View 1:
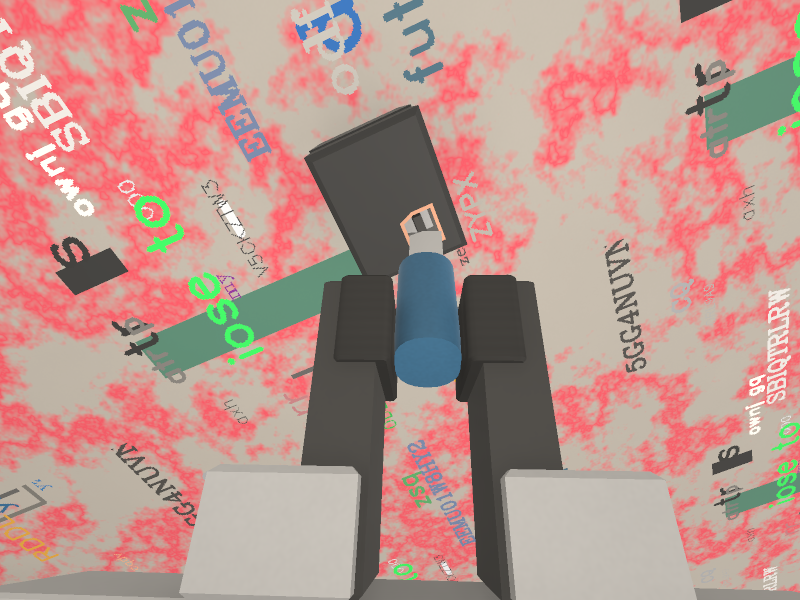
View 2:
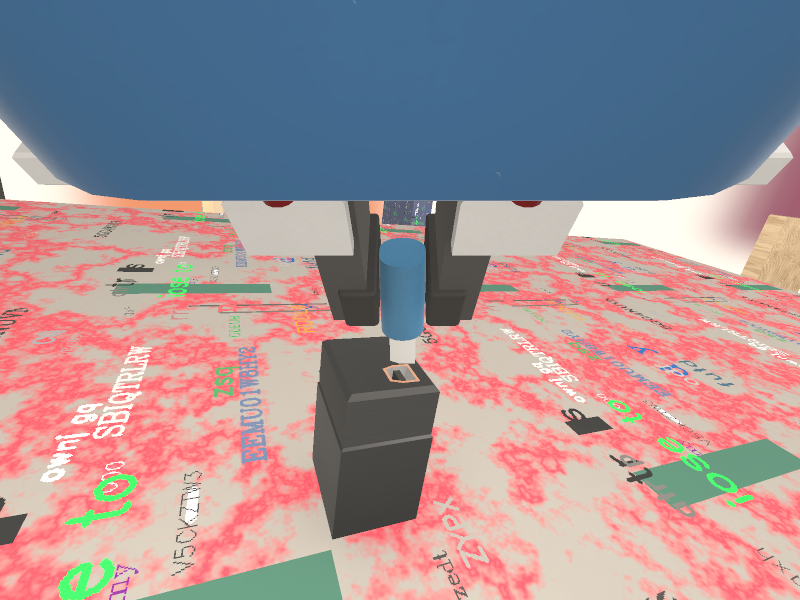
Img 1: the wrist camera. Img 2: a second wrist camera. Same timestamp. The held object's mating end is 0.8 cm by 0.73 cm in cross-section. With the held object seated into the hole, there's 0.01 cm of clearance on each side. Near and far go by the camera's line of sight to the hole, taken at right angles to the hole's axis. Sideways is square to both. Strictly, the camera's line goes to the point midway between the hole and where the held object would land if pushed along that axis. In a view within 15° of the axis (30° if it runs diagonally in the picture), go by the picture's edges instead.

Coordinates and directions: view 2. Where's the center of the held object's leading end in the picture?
(402, 354)
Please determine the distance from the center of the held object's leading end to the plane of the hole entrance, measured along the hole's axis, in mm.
7.9 mm
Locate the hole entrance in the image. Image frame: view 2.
(400, 373)
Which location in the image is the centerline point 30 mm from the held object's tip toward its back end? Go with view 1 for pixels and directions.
(427, 338)
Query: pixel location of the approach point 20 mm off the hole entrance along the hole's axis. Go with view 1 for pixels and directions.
(435, 252)
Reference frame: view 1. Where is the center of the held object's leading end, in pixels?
(425, 245)
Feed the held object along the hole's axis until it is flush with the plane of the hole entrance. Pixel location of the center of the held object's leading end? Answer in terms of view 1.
(420, 236)
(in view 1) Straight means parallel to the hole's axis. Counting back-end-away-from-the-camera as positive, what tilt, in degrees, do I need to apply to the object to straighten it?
-12 degrees
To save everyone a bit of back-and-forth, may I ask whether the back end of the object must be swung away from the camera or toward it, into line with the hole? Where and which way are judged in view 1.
Toward
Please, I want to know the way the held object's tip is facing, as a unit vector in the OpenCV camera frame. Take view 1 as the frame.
[0.03, -0.68, 0.73]
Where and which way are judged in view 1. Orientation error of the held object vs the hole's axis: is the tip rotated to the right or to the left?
Right
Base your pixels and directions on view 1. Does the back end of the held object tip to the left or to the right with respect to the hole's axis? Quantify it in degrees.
Left, 15°
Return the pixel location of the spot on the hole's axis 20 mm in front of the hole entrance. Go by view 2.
(409, 315)
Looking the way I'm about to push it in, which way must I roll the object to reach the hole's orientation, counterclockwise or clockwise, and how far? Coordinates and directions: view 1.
Counterclockwise, 20°.
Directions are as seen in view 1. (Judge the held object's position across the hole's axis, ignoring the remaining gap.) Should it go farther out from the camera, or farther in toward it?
Farther in toward the camera, 1.5 mm.
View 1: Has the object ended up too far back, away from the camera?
Yes
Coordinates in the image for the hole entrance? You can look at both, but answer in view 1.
(422, 228)
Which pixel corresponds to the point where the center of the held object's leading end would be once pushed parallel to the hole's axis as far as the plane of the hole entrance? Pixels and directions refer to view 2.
(399, 376)
